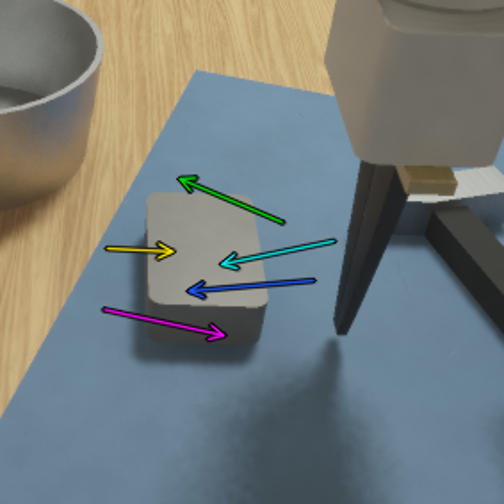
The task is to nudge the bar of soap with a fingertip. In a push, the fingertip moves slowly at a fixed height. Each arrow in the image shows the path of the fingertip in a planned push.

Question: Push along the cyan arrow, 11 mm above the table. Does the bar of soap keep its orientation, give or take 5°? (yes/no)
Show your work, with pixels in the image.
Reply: The push goes from (334, 241) to (222, 264).
In the image, it goes mostly left.
The center of mass is at (201, 264).
The push's line passes through the center of mass.
Pushing left, through the center of mass, slides it with almost no turn.
Answer: yes
